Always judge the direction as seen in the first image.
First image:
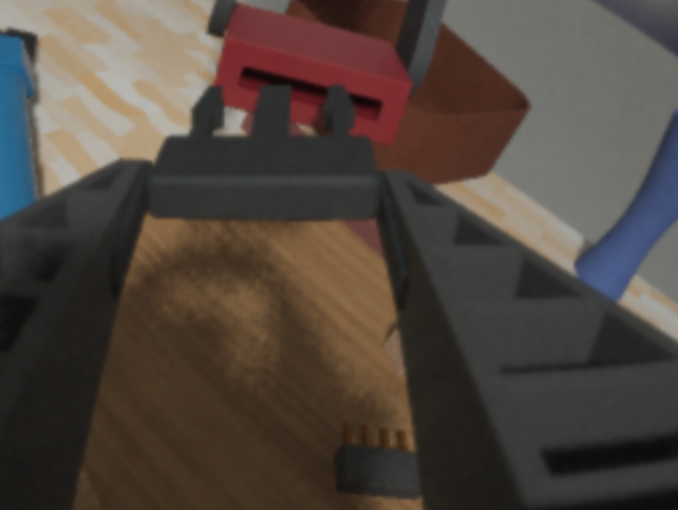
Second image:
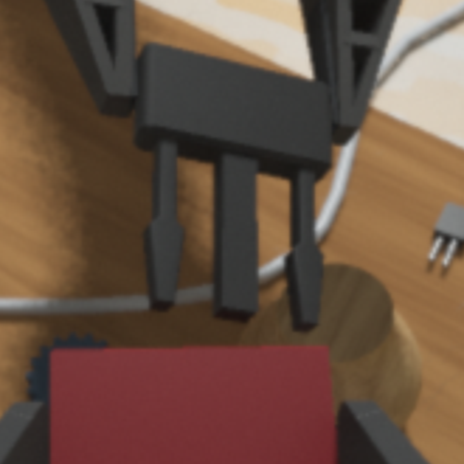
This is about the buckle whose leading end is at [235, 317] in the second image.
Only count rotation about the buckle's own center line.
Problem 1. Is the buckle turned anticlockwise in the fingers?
yes
